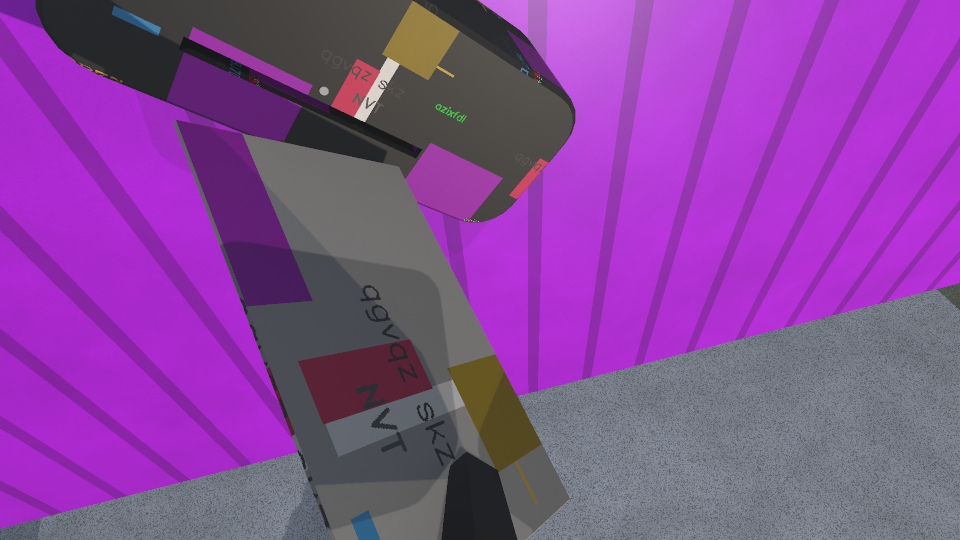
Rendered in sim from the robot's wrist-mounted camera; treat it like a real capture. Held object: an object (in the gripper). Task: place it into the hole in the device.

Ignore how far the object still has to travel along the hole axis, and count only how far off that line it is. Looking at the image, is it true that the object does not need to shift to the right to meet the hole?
No
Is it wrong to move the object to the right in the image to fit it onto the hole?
No
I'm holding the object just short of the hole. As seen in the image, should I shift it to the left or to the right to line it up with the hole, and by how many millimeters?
To the right, 1.9 mm
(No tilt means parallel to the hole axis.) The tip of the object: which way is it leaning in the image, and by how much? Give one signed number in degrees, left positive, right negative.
18°
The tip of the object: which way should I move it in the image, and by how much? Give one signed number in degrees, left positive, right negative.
-18°
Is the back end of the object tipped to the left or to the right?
right
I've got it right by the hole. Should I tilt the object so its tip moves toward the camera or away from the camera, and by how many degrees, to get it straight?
Tip away from the camera, 20°
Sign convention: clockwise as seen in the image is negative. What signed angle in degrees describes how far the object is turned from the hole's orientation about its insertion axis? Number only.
-6
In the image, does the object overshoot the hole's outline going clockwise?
Yes.
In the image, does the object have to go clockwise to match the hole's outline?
No.
